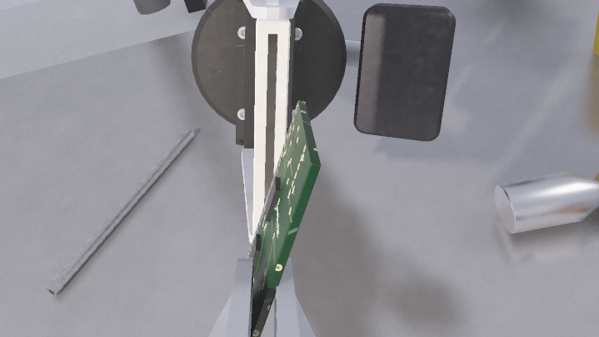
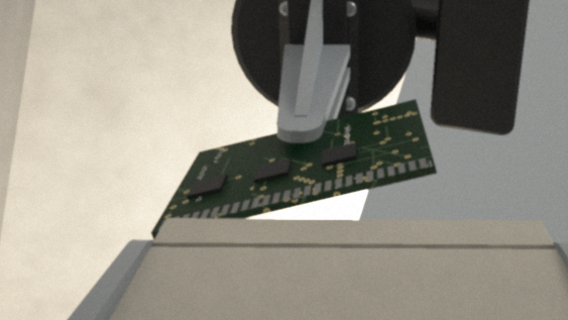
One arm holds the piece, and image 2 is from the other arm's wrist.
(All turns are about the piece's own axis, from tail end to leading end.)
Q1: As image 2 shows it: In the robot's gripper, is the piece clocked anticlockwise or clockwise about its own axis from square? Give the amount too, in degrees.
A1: 15° anticlockwise
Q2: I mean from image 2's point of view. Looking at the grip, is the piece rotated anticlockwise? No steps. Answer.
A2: Yes
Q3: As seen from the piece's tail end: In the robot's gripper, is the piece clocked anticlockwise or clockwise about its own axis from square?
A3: Clockwise
